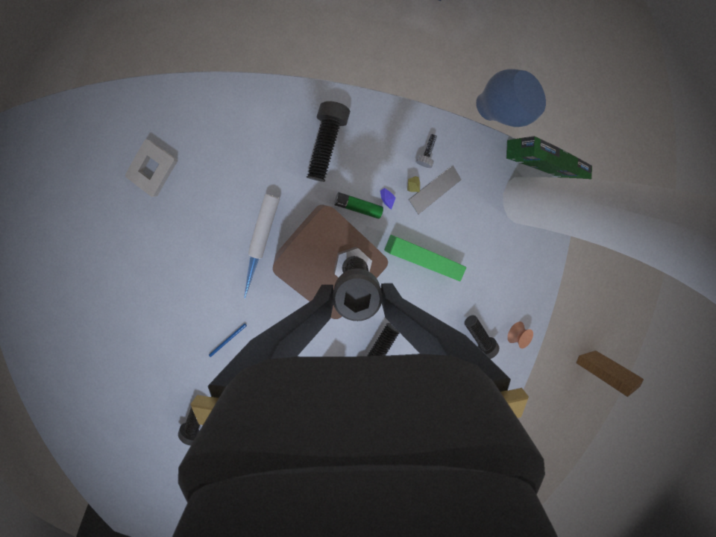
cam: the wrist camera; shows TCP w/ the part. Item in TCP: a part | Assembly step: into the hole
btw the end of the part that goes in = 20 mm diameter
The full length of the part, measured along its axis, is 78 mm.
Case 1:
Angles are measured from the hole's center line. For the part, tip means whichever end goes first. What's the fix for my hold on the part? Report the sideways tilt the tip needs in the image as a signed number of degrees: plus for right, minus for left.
-13°
